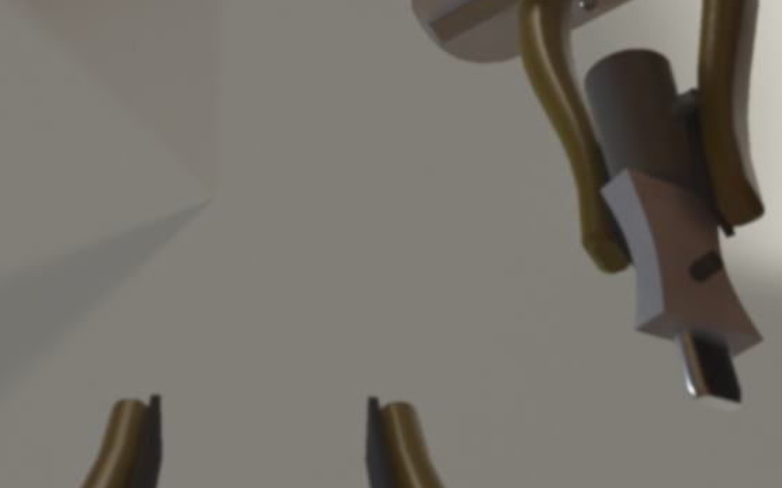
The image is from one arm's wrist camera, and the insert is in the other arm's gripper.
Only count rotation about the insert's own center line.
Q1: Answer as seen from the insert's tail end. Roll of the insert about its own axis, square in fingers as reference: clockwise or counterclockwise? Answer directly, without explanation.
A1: clockwise

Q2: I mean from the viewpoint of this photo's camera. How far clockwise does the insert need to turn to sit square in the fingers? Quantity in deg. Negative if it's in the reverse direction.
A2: 25

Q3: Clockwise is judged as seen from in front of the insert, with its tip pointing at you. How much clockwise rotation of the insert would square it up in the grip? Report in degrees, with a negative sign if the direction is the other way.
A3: 25

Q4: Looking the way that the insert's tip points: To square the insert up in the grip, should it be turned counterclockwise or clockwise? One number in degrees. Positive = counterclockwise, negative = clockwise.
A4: 25
